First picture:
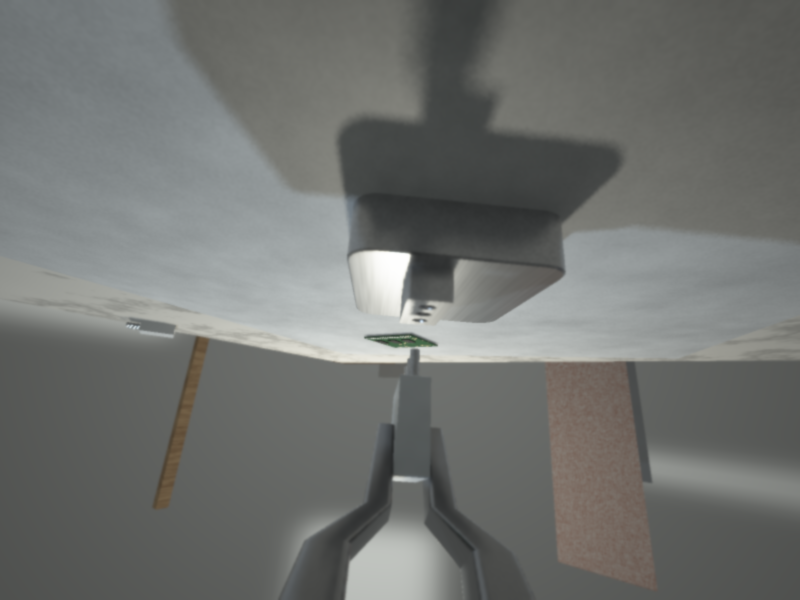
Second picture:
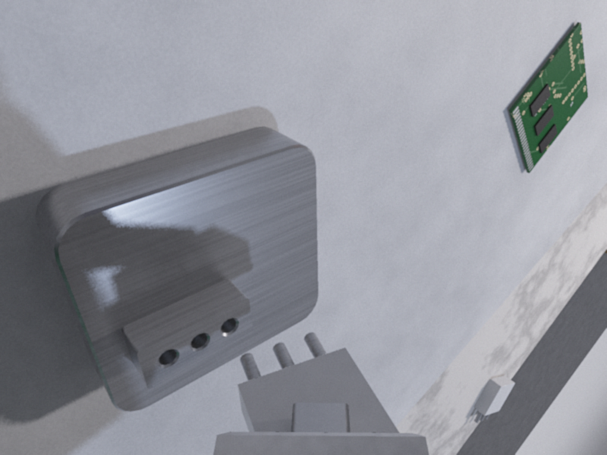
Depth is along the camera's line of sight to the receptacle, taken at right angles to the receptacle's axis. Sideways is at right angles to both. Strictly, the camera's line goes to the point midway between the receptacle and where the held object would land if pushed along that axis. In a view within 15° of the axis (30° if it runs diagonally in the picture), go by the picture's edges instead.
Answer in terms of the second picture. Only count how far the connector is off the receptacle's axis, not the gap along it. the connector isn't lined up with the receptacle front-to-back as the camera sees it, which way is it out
back, away from the camera

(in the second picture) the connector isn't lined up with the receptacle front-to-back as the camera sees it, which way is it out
back, away from the camera

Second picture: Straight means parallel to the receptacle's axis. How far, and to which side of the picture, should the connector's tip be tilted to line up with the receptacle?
14° to the left

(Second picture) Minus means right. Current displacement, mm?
-13 mm
